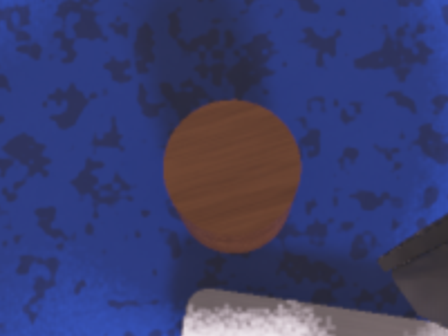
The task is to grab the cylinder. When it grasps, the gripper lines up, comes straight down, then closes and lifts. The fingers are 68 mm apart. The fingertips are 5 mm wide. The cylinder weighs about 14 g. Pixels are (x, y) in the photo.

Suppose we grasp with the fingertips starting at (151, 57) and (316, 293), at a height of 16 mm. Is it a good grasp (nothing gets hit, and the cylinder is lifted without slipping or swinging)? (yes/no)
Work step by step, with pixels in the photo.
Way in: clear.
The fingers overlap it by 20 mm from their tips.
Width at the pads: 28 mm
Once gripped, the pads press on it head-on.
Weight: about 14 g
Center of mass: (233, 183), 1 mm horizontally from the middle of where it's gripped
The pads can hold that.
Answer: yes
